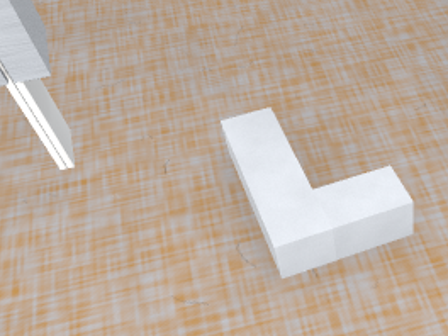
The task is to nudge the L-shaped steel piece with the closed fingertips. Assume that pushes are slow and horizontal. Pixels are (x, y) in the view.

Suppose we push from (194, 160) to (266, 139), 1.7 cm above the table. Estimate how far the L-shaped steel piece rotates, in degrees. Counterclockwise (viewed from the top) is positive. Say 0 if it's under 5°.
-19
